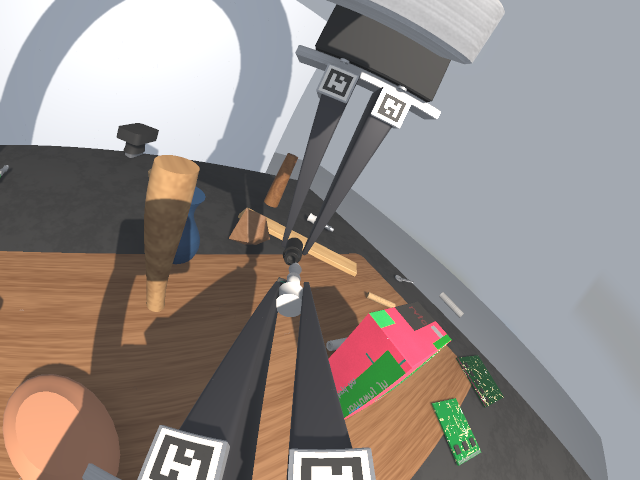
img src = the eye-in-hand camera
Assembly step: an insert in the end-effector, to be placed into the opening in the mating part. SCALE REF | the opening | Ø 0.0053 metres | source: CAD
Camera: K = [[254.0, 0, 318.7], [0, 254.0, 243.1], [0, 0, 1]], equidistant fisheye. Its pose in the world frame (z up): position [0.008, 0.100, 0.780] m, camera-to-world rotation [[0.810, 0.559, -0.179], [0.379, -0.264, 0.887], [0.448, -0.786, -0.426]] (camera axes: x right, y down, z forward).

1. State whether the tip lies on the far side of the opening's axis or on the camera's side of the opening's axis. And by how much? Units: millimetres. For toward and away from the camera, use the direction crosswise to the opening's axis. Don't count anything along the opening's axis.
3.3 mm to the far side
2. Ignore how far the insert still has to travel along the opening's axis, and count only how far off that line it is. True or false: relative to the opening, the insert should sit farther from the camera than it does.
False
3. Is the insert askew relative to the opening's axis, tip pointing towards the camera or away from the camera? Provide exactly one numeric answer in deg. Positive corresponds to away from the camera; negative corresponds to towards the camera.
0
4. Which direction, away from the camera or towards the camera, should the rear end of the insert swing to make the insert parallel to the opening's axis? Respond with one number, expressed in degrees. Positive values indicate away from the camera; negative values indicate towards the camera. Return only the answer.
0
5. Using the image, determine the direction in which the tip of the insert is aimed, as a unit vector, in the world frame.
[-0.38, 0.92, -0.12]
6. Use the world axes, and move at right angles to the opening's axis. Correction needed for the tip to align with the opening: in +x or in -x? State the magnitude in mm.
4.0 mm -x
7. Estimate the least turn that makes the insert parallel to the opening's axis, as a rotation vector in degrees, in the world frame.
[0, 0, 0]
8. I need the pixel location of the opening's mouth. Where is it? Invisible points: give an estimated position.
(291, 259)
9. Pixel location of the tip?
(295, 266)
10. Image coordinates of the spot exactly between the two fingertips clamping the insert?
(292, 284)
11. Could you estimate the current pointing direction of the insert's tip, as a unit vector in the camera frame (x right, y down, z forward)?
[-0.01, -0.36, 0.93]
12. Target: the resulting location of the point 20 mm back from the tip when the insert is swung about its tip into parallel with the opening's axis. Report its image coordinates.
(293, 281)
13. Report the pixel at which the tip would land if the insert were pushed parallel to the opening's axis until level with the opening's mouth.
(295, 265)
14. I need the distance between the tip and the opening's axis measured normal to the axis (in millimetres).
4.8
